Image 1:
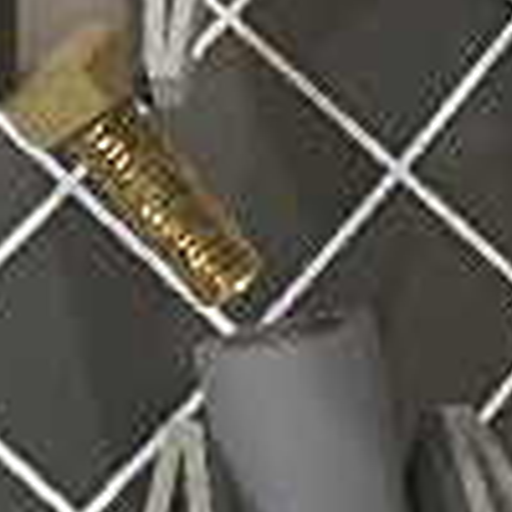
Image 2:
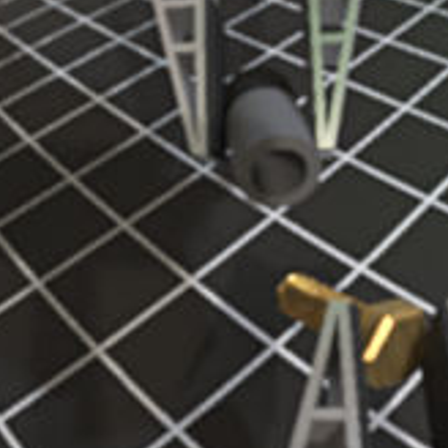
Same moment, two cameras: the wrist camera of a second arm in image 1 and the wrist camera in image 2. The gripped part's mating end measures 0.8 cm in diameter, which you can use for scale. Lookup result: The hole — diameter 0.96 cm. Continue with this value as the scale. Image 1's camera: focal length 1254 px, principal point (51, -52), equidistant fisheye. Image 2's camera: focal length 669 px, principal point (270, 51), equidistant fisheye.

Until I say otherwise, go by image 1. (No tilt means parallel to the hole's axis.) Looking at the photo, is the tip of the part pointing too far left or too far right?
It's pointing too far right.
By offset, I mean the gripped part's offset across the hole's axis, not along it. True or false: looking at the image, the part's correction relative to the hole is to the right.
True
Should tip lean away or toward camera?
toward
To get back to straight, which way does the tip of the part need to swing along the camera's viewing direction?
Toward the camera
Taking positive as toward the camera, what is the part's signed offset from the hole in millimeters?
-25.4 mm
